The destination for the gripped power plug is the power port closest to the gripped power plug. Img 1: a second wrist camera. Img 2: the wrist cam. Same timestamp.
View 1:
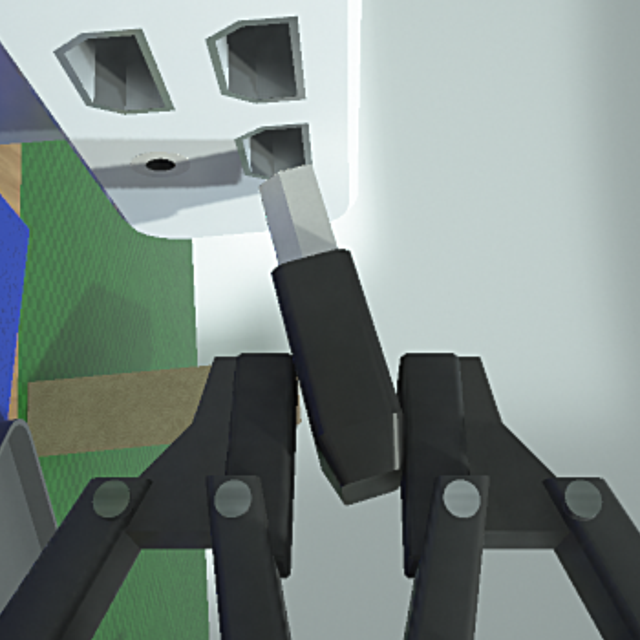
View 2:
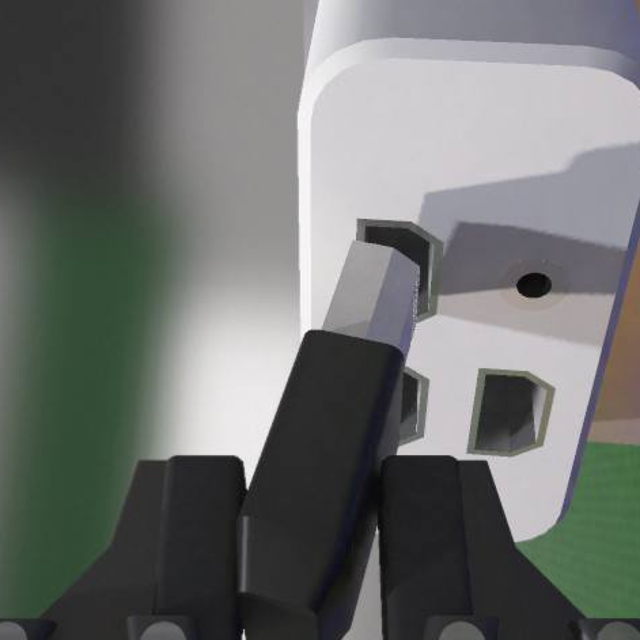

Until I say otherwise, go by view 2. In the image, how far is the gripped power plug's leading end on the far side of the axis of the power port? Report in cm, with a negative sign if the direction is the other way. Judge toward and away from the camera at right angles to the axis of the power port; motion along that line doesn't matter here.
-0.34
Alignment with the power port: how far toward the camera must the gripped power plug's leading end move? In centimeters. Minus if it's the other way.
-0.34
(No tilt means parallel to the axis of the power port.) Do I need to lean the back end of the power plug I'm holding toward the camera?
Yes.
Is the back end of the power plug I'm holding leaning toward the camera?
No.
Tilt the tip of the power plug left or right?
Left
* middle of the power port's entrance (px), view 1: (275, 154)
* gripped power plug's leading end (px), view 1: (288, 197)
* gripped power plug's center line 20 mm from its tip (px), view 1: (320, 306)
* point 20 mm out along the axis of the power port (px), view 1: (283, 271)
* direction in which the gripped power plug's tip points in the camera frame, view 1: [-0.27, -0.82, 0.50]
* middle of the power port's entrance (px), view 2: (397, 277)
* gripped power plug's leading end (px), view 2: (385, 289)
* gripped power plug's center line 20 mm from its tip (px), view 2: (347, 413)
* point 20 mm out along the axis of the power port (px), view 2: (392, 385)
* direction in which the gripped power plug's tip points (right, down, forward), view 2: [0.27, -0.71, 0.65]
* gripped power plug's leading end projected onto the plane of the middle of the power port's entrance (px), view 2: (387, 257)
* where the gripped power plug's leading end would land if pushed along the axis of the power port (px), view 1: (286, 163)
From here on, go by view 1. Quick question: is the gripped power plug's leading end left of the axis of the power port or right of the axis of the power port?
right
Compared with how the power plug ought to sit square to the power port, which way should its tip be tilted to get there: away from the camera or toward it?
Toward it
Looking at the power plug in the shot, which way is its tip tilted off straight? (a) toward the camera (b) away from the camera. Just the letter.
b
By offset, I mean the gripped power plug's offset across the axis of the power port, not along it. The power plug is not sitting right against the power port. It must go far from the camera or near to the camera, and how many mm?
Near to the camera, by 3.3 mm.
